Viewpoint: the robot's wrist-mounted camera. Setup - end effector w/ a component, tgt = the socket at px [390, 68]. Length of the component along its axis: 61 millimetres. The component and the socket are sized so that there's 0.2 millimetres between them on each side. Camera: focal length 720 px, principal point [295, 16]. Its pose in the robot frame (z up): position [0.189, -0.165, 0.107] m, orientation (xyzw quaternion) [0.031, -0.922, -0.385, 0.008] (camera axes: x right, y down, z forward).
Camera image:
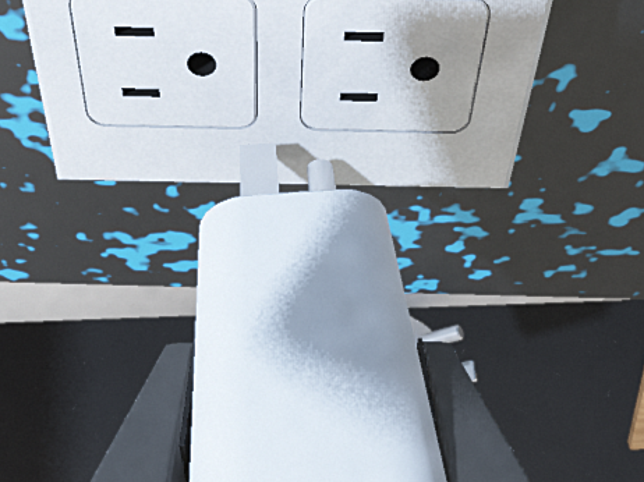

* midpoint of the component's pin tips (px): [287, 168]
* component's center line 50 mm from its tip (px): [313, 465]
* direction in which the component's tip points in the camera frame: [-0.08, -0.58, 0.81]
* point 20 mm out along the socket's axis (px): [405, 145]
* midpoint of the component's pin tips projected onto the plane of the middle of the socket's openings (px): [287, 154]

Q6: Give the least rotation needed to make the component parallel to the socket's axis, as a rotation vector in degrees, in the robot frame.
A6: [4, 5, 1]

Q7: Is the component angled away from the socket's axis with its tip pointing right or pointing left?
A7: left

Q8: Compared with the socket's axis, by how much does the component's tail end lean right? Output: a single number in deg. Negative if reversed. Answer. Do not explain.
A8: 4

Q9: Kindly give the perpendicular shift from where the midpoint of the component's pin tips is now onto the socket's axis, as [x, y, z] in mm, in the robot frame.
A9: [-16.7, -20.2, -5.0]

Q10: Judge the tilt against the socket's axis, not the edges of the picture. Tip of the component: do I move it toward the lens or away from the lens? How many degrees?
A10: Away from the lens, 5°

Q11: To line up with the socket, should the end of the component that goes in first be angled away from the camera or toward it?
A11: away

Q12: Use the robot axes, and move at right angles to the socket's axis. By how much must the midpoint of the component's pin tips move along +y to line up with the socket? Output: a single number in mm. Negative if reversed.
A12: -20

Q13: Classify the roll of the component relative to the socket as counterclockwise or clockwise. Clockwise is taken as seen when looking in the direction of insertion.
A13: counterclockwise

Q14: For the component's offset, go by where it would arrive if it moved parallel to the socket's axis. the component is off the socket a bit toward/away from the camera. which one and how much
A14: away, 18 mm

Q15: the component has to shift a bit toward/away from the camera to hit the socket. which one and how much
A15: toward, 18 mm

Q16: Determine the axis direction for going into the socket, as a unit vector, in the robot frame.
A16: [-0.01, 0.25, -0.97]
